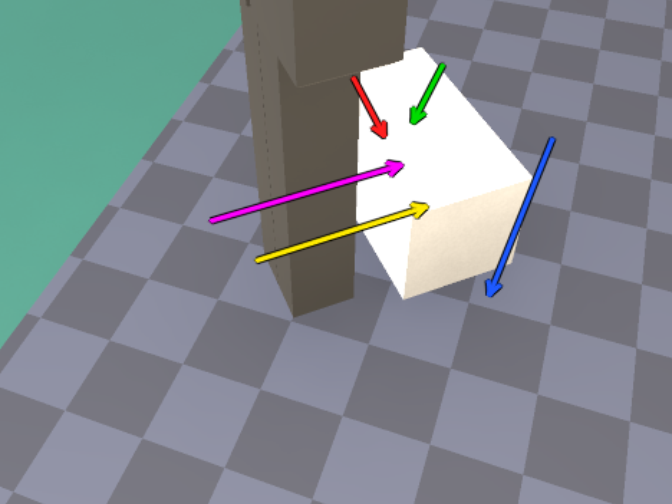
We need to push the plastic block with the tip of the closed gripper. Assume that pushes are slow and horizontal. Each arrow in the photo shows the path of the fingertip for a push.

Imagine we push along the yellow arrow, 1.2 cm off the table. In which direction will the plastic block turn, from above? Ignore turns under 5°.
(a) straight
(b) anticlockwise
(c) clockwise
b
